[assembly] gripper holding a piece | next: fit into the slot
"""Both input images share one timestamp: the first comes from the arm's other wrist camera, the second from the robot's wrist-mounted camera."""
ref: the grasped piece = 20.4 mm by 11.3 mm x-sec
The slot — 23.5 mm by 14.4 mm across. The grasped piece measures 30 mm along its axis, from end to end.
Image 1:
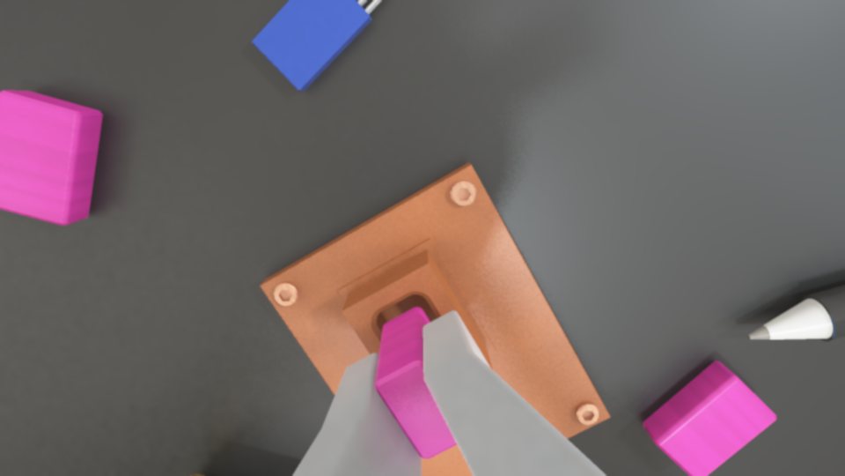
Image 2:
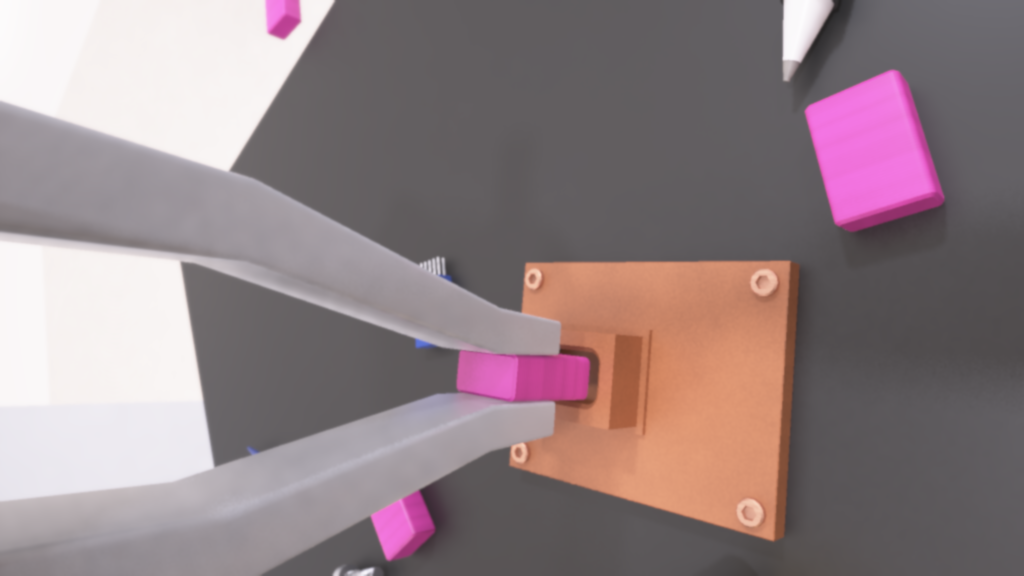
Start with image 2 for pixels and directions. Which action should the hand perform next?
It's lined up and straight, so slide it straight in.
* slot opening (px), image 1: [419, 342]
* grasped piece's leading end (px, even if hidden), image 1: [420, 347]
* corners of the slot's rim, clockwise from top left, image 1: [371, 318], [420, 291], [465, 365], [417, 391]
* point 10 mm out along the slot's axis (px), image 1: [419, 360]
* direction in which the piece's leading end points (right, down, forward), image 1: [-0.02, -0.24, 0.97]
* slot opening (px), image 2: [561, 374]
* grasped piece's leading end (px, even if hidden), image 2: [560, 374]
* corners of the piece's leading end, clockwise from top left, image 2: [536, 354], [589, 360], [586, 397], [533, 388]
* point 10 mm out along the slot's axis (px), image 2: [538, 374]
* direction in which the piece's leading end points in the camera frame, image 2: [0.68, 0.11, 0.73]
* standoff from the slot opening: 1.3 mm
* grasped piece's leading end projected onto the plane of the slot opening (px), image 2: [563, 374]
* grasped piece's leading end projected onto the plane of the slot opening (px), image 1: [420, 344]

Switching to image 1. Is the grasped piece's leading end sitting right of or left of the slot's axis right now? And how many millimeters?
right, 0.3 mm
